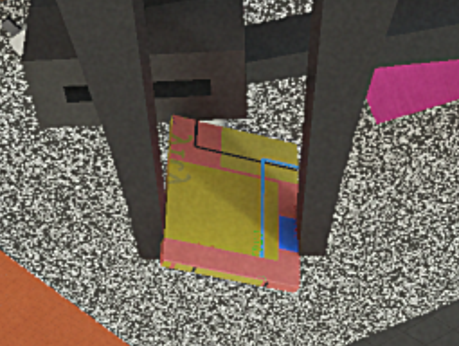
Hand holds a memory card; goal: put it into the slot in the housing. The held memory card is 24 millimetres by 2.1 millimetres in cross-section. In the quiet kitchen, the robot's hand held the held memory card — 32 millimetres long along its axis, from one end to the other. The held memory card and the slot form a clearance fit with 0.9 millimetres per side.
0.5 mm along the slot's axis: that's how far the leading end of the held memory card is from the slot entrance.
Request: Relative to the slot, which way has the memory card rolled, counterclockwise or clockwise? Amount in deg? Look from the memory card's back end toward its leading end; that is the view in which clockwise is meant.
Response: clockwise, 21°
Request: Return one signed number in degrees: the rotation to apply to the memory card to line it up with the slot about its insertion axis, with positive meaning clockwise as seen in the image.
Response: -21
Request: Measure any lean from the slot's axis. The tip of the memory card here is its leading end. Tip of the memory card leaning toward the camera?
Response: Yes
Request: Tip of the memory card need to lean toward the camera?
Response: No
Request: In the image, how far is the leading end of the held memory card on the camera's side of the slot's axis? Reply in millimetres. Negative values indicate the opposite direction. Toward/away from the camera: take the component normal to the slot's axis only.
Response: -9.5
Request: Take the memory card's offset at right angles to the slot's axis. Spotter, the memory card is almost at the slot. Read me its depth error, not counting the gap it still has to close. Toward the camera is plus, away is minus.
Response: -9.5 mm
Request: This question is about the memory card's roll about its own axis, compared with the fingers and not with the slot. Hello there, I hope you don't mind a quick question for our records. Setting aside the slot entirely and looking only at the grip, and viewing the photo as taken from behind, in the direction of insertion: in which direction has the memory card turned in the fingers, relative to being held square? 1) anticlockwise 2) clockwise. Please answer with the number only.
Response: 2
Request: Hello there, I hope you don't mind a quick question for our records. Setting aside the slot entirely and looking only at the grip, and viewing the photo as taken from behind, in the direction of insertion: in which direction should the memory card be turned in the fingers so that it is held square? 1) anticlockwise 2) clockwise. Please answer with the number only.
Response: 1
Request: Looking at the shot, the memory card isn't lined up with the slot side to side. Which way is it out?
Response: Right
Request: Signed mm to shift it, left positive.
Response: 17.5 mm
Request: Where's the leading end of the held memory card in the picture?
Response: [234, 132]
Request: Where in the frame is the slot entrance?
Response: [137, 90]
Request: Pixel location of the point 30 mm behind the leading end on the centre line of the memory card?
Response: [230, 267]
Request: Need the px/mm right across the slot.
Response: 5.7
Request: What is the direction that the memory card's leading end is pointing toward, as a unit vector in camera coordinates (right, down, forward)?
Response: [0.03, -0.85, 0.53]
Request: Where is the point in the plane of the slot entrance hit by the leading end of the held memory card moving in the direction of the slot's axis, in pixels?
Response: [234, 130]
